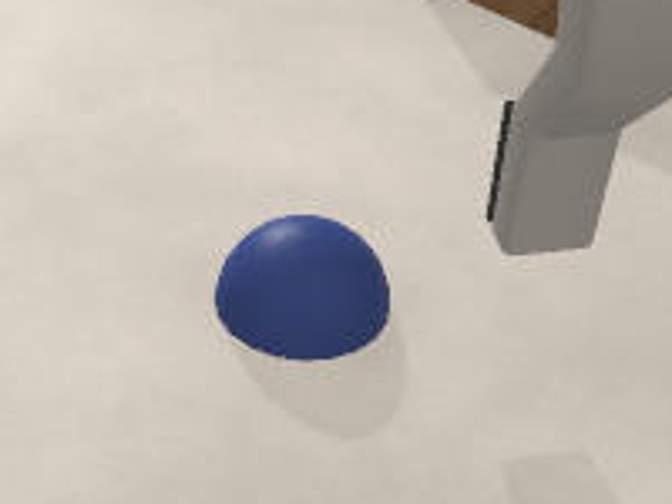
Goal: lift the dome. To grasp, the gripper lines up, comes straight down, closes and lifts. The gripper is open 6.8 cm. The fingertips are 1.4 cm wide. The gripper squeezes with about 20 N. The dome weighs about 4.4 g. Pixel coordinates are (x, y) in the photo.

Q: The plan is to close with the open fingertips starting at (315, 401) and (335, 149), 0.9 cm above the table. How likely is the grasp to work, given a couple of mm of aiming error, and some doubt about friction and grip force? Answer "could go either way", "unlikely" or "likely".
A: could go either way
